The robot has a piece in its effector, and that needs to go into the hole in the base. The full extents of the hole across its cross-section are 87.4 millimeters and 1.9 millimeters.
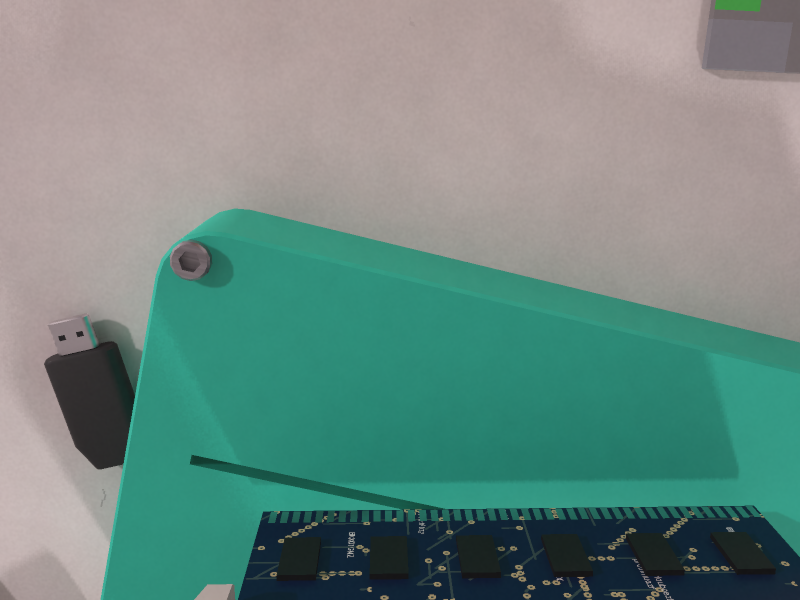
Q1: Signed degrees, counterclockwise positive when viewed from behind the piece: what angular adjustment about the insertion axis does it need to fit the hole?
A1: -14.1

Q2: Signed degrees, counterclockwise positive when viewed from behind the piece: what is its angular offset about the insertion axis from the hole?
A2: +14.1

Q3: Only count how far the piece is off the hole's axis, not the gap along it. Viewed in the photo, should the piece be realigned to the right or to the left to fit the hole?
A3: Left

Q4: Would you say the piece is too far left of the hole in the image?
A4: No
